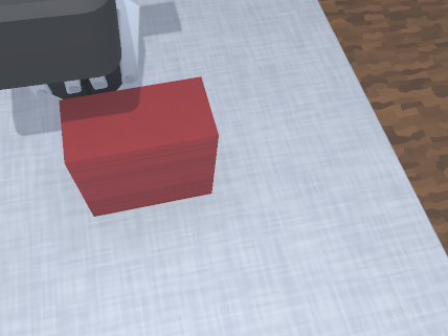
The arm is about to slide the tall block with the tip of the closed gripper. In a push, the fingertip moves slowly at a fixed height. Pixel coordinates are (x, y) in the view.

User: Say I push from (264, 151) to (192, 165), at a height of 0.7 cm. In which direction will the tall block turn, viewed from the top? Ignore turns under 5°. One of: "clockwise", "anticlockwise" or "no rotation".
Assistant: no rotation
